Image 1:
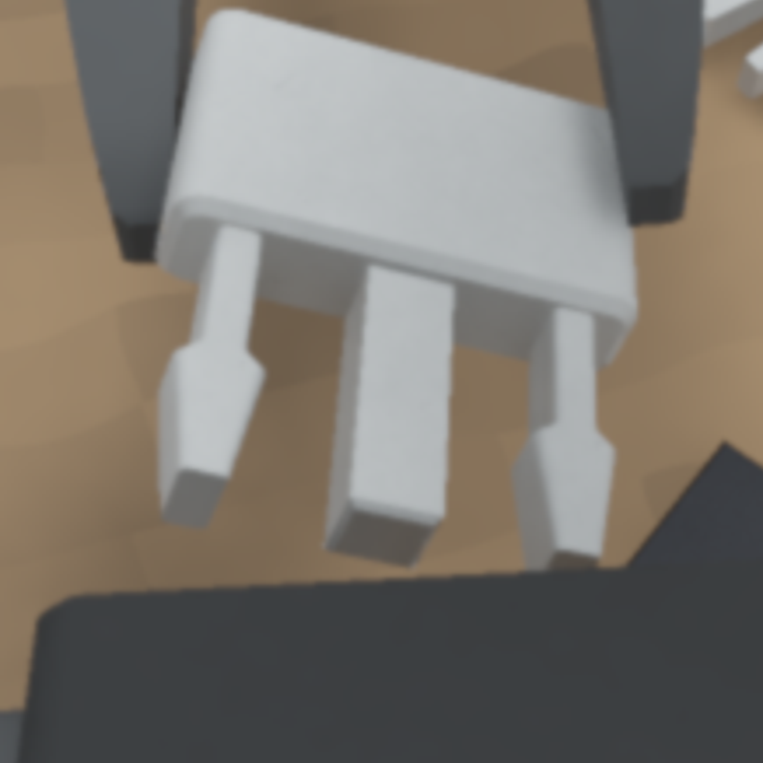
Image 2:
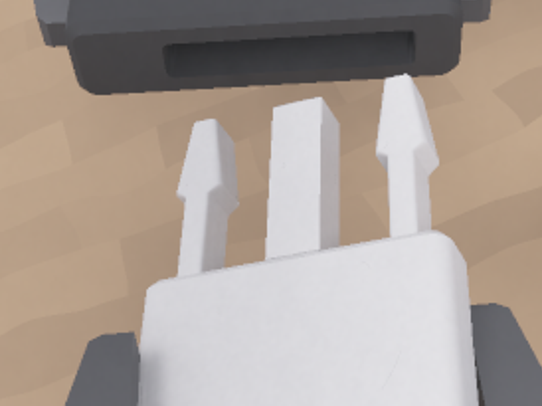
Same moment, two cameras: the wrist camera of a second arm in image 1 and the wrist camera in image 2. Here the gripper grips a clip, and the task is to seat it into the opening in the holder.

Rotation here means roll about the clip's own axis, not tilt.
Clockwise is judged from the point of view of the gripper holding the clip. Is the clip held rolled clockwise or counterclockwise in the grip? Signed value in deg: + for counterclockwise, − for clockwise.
+21
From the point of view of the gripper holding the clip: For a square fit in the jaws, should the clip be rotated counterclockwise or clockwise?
Clockwise
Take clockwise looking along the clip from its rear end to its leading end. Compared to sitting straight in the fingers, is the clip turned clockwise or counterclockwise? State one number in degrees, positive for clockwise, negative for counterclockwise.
-21
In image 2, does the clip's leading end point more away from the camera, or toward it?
Away
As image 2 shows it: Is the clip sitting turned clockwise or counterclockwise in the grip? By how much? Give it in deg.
Counterclockwise, 21 deg
